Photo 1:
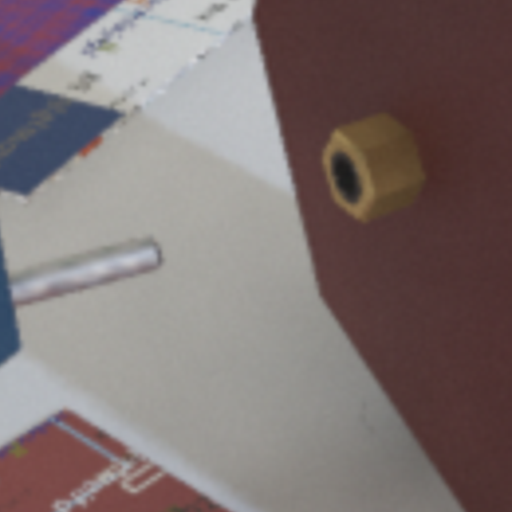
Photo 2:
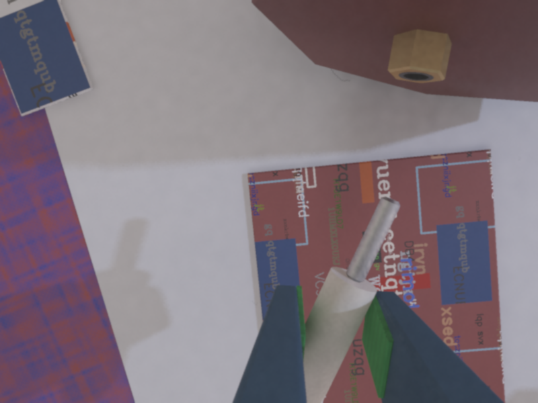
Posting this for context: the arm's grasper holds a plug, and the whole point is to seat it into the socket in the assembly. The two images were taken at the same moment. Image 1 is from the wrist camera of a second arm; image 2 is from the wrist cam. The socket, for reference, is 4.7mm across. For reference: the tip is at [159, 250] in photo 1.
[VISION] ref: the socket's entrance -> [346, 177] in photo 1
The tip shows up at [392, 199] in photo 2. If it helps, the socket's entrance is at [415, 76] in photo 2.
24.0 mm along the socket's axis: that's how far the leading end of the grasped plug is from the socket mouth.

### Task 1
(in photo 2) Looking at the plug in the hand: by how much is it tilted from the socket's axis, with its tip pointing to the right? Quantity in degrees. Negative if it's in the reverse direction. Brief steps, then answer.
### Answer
Tip at [392, 199]
30 mm back along its center line: [329, 329]
If it were straight, that would be at [365, 343]
The difference has a component of 37.5 px to the left
At about 5.01 px/mm, that's 37.5 / 5.01 = 7.5 mm
Its tail end leans asin(7.5 / 30) = 14° that way, so its tip points to the right
=> 14
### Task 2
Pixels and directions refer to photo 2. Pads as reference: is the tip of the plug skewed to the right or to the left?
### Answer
Right
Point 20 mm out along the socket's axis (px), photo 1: [190, 234]
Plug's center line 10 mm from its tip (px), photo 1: [70, 274]
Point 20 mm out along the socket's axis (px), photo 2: [396, 179]
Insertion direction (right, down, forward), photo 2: [0.16, -0.98, -0.08]
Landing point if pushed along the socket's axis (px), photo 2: [414, 77]
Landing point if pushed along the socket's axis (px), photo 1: [346, 182]
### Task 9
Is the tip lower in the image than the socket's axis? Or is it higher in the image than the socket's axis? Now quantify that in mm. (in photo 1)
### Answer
Lower, 0.5 mm
